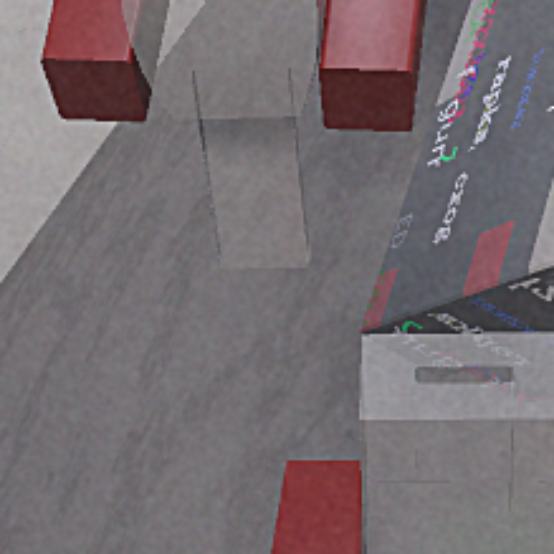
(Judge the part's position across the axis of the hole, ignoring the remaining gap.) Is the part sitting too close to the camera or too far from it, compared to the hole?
Too far

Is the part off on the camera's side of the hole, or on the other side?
the other side

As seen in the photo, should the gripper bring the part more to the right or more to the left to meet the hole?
It should bring it more to the right.

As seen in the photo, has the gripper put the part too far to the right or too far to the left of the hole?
It has put it too far to the left.

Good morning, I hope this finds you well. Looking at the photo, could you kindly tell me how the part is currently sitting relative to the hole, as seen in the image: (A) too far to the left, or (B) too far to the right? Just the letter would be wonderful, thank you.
A

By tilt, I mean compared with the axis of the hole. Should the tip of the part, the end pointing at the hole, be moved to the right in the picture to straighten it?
No

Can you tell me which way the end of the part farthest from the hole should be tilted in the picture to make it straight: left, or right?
Right
